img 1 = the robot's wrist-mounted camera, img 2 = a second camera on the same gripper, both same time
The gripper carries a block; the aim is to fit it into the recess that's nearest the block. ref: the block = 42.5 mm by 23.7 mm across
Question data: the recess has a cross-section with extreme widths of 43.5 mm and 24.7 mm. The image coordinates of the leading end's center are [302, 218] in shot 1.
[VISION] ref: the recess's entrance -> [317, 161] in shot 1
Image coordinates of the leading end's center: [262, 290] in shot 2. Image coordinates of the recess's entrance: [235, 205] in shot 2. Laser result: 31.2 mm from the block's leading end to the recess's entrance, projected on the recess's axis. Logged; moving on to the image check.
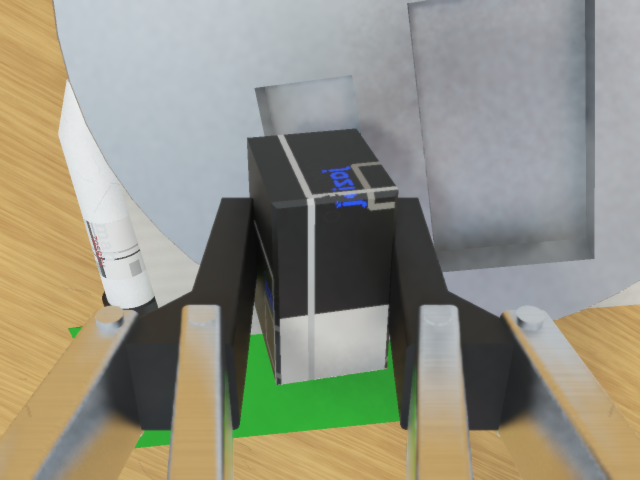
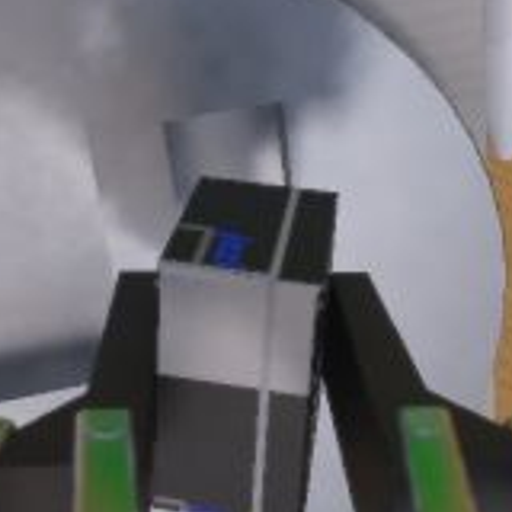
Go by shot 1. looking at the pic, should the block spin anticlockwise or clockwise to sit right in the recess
anticlockwise

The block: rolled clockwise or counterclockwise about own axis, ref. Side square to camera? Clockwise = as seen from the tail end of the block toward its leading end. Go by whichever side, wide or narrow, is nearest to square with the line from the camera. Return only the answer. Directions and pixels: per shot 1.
clockwise

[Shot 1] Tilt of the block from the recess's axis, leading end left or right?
left
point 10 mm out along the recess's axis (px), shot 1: [313, 177]
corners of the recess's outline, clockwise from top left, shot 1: [254, 87], [352, 75], [375, 230], [286, 238]
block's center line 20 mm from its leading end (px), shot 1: [322, 265]
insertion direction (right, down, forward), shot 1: [0.10, -0.49, 0.87]
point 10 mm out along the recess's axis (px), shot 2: [243, 230]
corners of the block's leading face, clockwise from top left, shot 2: [206, 179], [333, 194], [315, 396], [198, 378]
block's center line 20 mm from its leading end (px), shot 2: [243, 360]
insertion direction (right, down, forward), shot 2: [-0.17, -0.31, 0.93]
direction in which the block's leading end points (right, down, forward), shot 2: [0.16, -0.27, 0.95]
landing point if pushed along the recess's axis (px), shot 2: [236, 204]
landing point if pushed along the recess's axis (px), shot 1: [316, 163]

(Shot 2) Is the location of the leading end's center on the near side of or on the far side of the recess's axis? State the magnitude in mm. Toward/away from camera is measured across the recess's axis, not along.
0 mm
